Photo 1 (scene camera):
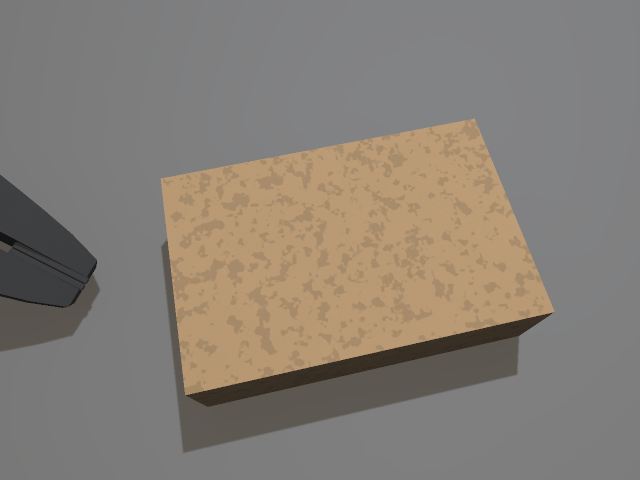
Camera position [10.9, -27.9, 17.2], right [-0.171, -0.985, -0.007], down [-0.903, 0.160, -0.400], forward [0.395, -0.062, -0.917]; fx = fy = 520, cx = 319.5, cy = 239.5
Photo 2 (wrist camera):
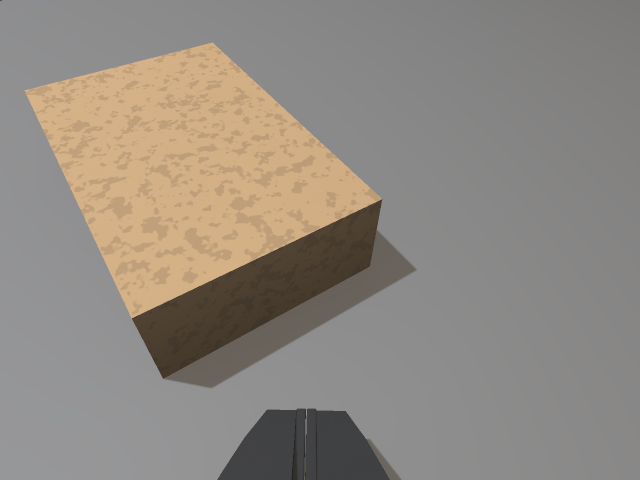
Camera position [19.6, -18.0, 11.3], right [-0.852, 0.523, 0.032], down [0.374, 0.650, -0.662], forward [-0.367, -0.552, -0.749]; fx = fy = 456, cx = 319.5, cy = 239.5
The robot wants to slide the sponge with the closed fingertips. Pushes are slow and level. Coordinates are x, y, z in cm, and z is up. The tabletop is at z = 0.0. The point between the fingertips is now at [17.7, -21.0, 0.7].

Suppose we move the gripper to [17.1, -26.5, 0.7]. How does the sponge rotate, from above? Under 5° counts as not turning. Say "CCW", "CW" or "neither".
neither
